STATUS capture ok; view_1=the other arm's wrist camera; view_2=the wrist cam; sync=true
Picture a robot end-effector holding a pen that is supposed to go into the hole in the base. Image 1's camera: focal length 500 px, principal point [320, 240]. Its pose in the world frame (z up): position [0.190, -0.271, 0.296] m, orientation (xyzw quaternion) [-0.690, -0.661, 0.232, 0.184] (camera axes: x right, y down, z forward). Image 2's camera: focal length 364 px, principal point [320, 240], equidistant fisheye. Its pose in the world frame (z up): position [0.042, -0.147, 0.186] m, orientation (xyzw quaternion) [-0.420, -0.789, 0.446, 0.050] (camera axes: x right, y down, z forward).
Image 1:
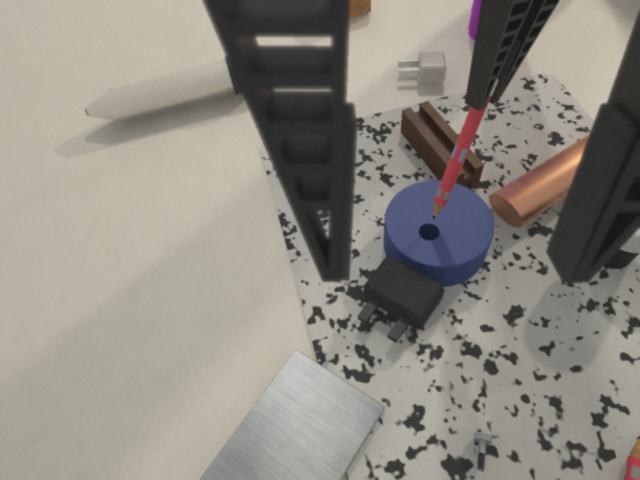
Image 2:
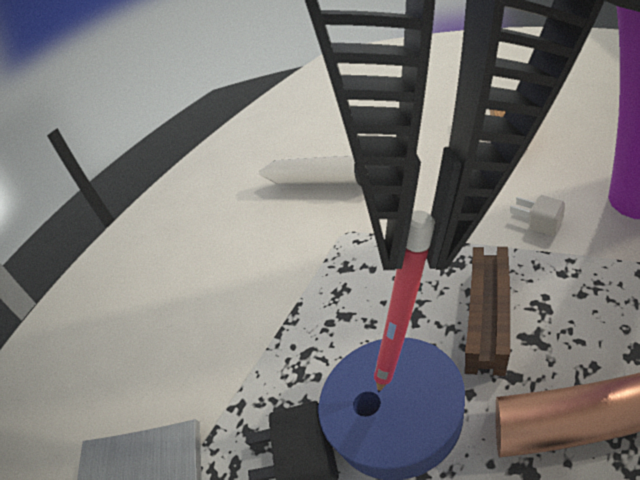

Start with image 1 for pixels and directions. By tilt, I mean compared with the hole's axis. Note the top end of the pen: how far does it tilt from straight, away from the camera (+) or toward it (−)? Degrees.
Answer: 15°

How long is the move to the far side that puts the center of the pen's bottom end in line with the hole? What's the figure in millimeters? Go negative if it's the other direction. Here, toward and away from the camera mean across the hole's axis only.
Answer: -7

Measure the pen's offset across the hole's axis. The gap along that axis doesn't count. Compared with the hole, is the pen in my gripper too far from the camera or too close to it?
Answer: It's too far from the camera.

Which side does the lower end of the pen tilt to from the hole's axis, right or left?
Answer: left
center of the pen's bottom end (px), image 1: [433, 218]
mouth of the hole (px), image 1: [429, 231]
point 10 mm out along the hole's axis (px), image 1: [430, 222]
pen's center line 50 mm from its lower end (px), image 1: [459, 154]
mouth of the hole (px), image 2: [366, 403]
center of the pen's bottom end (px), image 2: [378, 391]
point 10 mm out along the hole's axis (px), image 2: [362, 395]
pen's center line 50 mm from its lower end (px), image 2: [395, 328]
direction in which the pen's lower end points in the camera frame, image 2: [0.00, 0.78, 0.63]
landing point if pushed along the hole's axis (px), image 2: [380, 396]
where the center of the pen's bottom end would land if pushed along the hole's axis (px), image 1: [432, 223]

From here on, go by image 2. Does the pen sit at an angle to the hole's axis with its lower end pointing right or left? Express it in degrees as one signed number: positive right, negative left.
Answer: -16

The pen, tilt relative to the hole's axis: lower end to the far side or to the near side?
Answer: far side
